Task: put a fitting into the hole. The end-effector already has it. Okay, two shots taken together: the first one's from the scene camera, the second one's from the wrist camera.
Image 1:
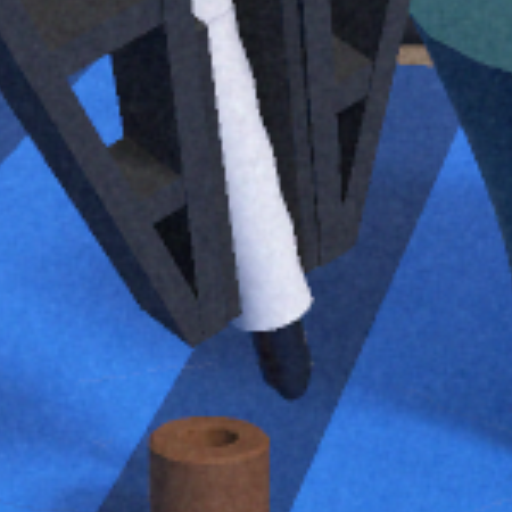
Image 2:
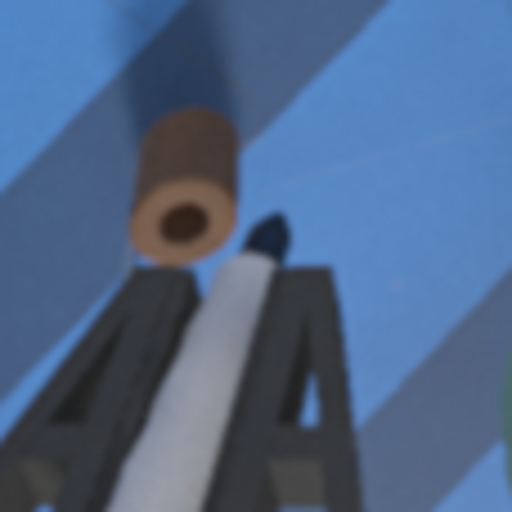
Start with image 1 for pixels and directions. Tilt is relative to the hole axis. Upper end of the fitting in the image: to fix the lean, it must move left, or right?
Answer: right
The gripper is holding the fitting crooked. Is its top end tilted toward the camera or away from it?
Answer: toward
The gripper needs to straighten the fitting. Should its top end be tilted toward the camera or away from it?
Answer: away
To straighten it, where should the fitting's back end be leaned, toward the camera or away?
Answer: It should be leaned away from the camera.
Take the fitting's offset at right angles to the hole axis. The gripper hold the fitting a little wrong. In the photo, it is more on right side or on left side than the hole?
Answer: Right side
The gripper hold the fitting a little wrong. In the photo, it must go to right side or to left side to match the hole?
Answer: Left side
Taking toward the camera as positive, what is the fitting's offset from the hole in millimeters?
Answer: -4.9 mm
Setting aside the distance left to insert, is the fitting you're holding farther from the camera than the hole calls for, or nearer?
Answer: Farther
